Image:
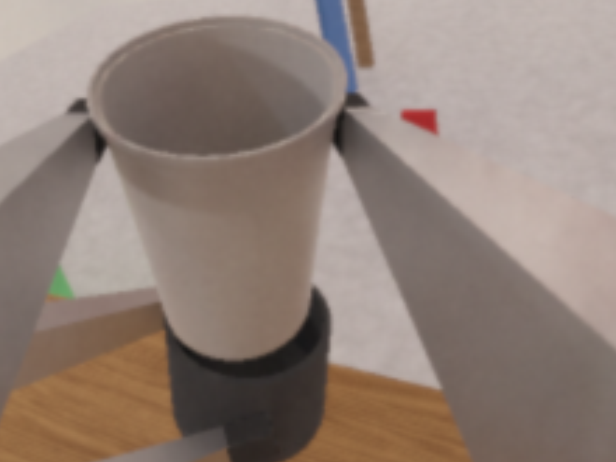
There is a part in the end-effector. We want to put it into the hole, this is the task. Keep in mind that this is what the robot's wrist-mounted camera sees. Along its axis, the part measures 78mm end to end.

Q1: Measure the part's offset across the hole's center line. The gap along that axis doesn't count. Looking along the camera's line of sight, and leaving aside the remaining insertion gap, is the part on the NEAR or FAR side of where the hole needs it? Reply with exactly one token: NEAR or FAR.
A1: NEAR
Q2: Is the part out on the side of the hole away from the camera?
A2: No
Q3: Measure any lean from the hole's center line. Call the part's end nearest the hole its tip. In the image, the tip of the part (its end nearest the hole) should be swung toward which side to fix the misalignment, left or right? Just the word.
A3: left
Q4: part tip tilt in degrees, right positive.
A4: 3
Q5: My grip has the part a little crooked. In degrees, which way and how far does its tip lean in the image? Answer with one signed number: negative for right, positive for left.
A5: -3°
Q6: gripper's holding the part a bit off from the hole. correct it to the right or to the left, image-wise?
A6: to the right
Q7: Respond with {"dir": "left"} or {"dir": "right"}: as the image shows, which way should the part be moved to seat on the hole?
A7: {"dir": "right"}
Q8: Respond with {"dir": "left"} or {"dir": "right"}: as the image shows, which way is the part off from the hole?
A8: {"dir": "left"}
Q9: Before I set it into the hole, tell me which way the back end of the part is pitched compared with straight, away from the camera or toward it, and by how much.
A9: Toward the camera by 9°
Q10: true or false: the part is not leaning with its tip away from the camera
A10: false
